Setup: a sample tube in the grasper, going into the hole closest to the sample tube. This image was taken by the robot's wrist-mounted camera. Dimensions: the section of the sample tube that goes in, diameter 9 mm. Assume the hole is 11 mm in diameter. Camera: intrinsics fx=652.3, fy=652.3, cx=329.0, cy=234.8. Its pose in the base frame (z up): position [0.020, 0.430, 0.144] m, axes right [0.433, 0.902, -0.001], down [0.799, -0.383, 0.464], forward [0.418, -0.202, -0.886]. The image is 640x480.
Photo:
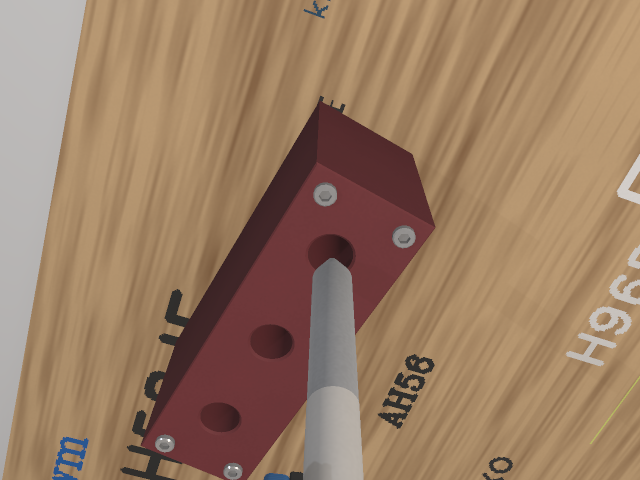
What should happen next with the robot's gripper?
It's lined up and straight, so guide it straight in.
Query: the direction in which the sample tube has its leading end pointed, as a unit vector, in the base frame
[0.00, 0.00, -1.00]
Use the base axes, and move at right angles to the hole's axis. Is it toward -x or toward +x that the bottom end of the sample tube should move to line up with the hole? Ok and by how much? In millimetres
1 mm -x
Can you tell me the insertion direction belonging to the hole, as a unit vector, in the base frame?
[0.00, 0.00, -1.00]
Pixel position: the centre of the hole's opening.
(330, 256)
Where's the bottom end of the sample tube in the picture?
(332, 261)
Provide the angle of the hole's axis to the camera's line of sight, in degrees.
30
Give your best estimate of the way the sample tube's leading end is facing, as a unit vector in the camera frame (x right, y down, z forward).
[0.00, -0.46, 0.89]
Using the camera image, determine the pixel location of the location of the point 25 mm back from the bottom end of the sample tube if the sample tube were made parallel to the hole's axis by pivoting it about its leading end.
(332, 322)
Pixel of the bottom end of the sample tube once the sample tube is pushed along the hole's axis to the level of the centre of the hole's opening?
(332, 257)
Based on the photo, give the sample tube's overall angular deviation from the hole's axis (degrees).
0
